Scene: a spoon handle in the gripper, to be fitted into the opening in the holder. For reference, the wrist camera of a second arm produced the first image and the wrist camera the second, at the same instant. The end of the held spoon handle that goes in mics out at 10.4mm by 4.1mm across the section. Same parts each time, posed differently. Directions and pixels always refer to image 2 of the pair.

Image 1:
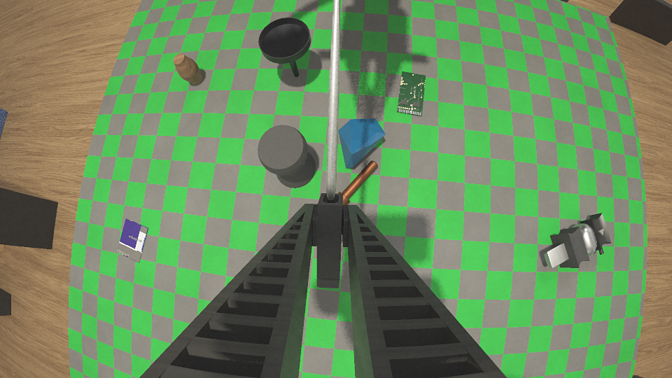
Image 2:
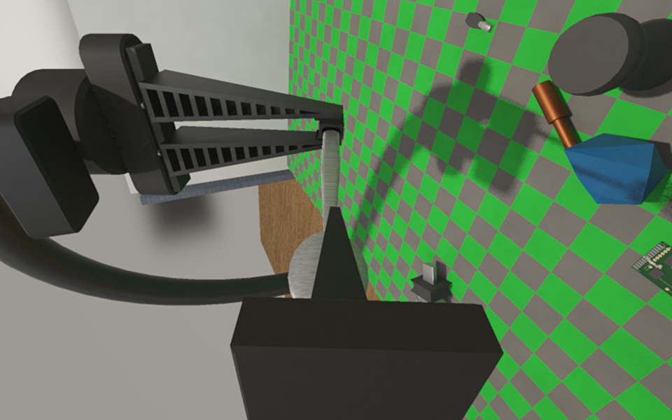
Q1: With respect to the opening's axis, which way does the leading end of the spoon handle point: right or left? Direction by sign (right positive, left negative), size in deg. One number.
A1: 0

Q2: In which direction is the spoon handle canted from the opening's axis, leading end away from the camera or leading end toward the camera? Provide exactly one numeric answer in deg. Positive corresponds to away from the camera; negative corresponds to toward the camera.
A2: 0

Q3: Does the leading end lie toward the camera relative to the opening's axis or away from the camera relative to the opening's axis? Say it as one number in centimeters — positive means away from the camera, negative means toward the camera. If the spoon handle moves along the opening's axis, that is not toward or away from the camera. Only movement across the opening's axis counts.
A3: 0.00

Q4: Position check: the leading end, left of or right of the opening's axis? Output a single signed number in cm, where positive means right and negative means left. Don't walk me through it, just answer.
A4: 0.00

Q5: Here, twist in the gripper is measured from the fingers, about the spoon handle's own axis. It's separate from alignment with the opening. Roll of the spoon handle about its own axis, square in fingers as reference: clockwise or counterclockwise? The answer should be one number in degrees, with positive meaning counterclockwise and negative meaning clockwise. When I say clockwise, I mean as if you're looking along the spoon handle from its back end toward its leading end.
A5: 0

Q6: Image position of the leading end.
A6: [331, 132]

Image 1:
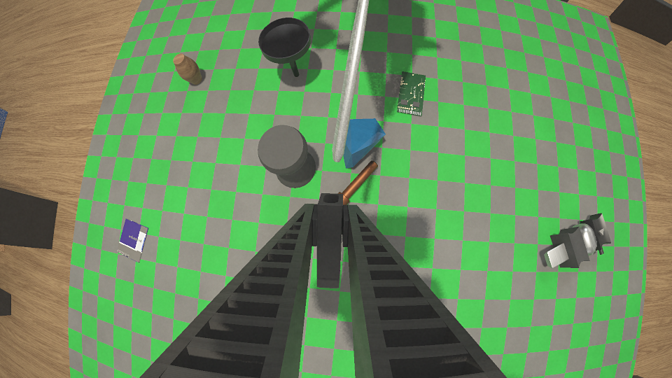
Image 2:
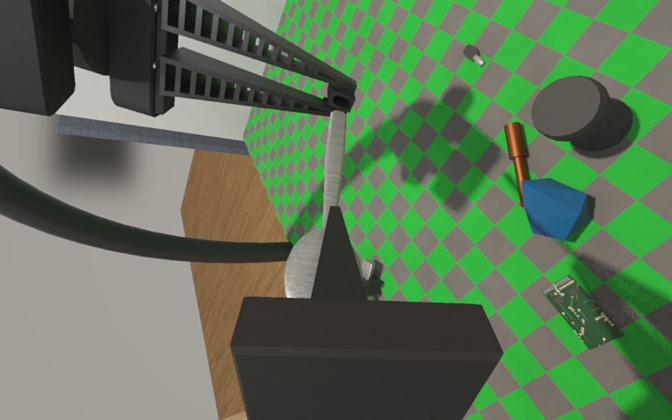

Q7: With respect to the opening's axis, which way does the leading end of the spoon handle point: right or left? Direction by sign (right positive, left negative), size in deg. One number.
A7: 5

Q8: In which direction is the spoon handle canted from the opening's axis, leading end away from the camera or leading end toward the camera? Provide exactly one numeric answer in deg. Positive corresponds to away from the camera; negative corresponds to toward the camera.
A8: -6

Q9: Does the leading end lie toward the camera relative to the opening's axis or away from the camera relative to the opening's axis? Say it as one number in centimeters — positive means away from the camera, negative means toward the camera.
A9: 0.08

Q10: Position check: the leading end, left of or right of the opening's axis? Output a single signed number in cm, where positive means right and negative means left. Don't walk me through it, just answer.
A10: -0.24

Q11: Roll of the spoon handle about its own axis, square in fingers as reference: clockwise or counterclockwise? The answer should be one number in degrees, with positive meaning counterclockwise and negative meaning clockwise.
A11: -8

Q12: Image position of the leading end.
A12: [339, 112]

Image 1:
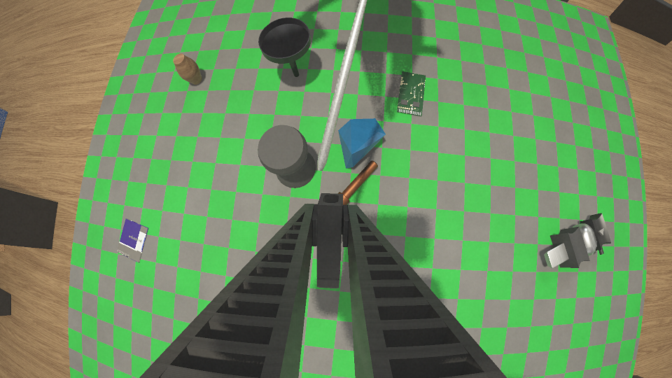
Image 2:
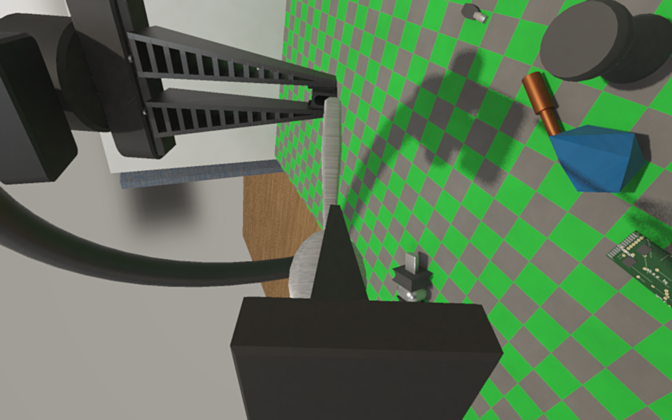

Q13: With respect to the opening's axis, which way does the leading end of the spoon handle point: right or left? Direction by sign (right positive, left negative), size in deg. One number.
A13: 1

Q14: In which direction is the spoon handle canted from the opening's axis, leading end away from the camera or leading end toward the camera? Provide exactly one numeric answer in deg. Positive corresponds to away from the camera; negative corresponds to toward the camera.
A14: -12

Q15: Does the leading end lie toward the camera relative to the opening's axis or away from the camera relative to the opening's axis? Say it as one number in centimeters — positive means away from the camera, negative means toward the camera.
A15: -0.51

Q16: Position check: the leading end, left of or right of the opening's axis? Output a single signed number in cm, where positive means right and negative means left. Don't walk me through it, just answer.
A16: 0.59

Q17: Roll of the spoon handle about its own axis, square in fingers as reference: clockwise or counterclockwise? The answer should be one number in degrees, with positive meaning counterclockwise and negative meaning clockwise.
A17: 0

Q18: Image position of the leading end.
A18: [333, 99]

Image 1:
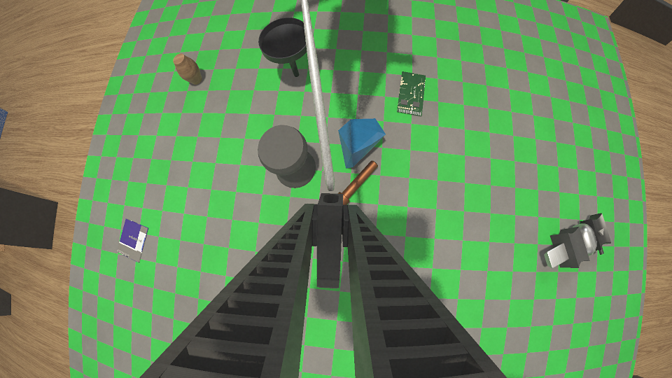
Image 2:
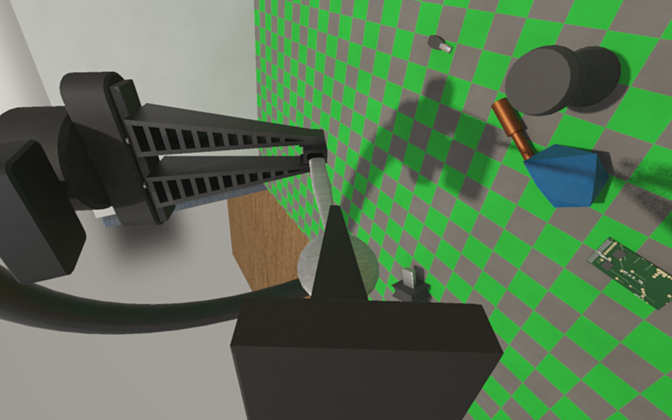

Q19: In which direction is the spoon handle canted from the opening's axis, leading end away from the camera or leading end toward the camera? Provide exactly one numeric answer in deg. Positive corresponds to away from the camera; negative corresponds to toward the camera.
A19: 9

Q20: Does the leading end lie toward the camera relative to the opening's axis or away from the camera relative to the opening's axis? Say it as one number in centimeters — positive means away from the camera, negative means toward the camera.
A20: -0.01

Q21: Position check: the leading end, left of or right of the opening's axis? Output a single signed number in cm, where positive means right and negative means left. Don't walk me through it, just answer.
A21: 0.03

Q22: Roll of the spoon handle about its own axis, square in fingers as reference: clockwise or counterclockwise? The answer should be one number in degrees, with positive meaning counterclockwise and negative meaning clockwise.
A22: 6

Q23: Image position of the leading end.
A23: [316, 159]
